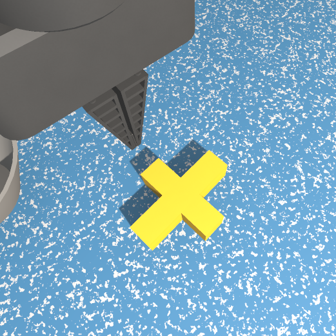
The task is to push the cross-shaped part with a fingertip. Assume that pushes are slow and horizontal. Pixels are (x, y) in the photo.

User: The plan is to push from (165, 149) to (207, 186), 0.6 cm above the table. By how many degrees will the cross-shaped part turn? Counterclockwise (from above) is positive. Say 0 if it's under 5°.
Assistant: -29
